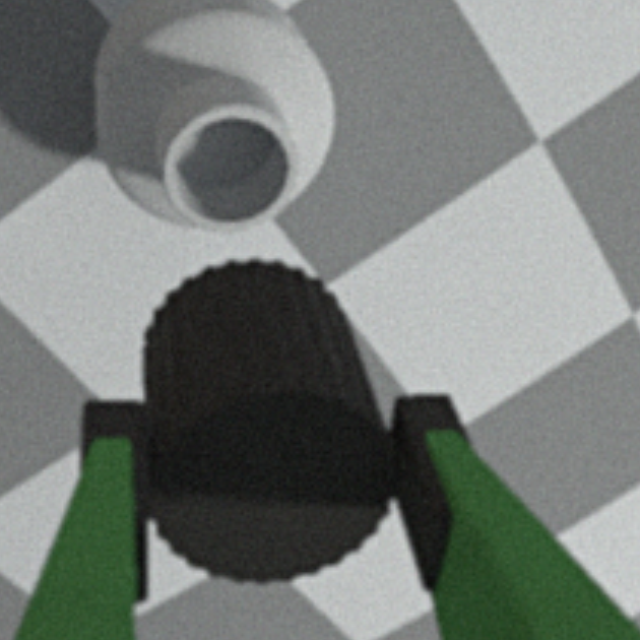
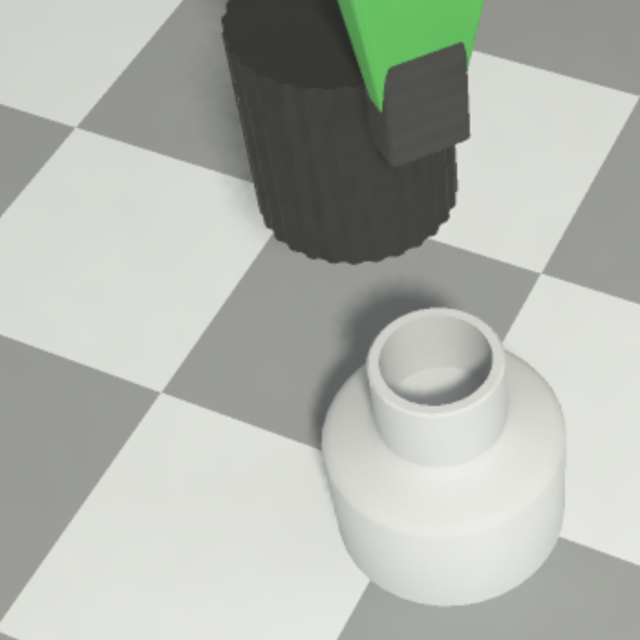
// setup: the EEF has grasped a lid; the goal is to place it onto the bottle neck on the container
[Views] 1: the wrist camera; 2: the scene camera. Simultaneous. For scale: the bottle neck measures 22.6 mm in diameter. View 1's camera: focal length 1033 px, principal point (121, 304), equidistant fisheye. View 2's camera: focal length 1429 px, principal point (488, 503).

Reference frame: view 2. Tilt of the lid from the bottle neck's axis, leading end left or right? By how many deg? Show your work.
Leading end at (358, 192)
20 mm back along its center line: (342, 74)
If it were straight, that would be at (340, 78)
The difference has a component of 1.9 px right
At about 7.9 px/mm, that's 1.9 / 7.9 = 0.2 mm
Its tail end leans asin(0.2 / 20) = 1° that way, so its leading end points left
Answer: Left, 1°
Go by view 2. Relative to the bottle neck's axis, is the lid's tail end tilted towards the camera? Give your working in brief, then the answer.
If it were straight, the lid would be seen about 45° from end-on
It's seen about 47° from end-on
Its tail end leans 47 - 45 = 2° away from the camera, so its leading end points towards the camera
Answer: No
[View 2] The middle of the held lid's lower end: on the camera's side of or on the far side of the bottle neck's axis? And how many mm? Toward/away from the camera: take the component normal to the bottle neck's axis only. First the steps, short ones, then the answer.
View 2: leading end at (358, 192), bottle neck at (435, 359)
View 1: leading end at (247, 351), bottle neck at (231, 171)
Let g be the gap along the axis, d the offset away from view 2's camera, and s the offset to the right in view 2
s ≈ -8.3 mm
In view 2 it looks 24.0 mm out along the axis: 0.62 g + 0.78 d + 0.02 s = 24.0
In view 1 it looks 22.9 mm out along the axis: 0.43 g - 0.56 d - 0.7 s = 22.9
Solving: g = 39.4 mm, d = -0.3 mm
Answer: Camera's side, 0.3 mm
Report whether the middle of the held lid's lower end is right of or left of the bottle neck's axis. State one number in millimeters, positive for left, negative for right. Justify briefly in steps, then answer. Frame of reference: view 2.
Leading end at (358, 192), bottle neck at (435, 359)
Gap along the axis ≈ 39.2 mm
Pushed straight on, it lands at (384, 367)
Its miss has a component of 51.4 px left
Scale that way ≈ 6.19 px/mm
Offset = 51.4 / 6.19 = 8.3 mm
Answer: 8.3
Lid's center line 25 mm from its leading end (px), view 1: (270, 473)
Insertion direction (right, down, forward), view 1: [-0.03, -0.52, 0.85]
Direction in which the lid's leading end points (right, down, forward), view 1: [0.00, -0.50, 0.86]
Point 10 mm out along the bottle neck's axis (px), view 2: (431, 319)
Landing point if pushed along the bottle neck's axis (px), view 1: (213, 215)
